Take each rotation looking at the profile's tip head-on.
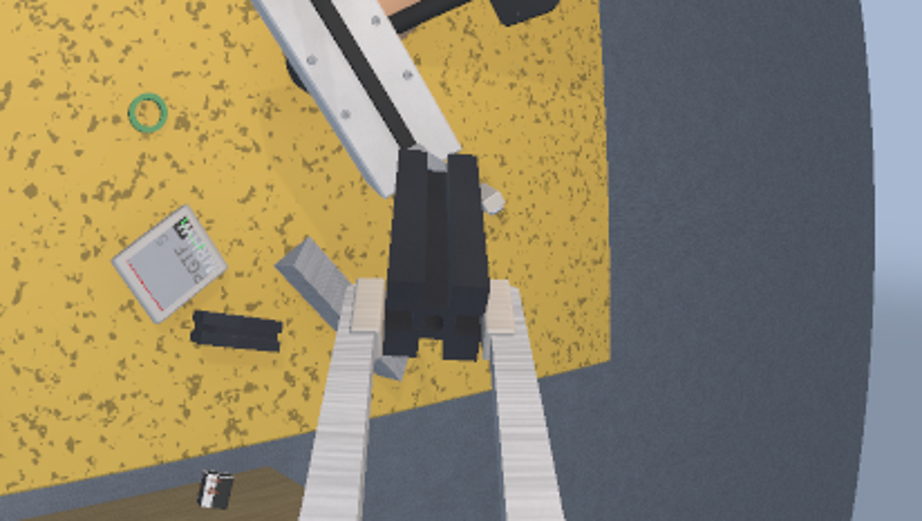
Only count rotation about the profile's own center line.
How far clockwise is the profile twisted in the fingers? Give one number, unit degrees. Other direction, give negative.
-4.6
